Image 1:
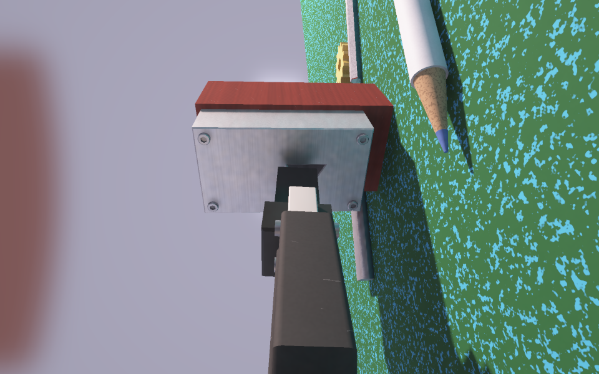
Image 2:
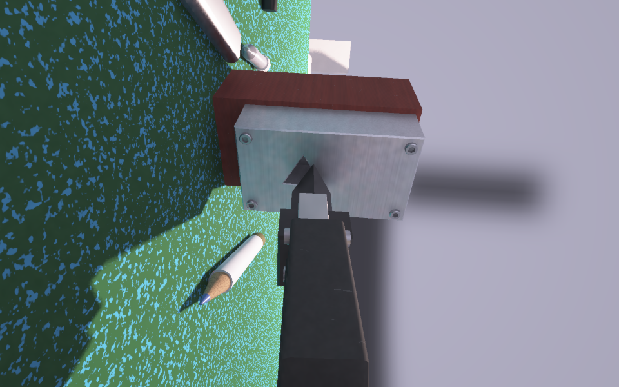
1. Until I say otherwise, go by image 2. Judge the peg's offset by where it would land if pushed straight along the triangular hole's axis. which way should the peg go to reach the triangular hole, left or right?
left
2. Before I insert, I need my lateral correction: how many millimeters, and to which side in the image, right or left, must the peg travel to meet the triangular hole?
5.1 mm, left
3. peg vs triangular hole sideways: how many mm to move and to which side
5.1 mm, left
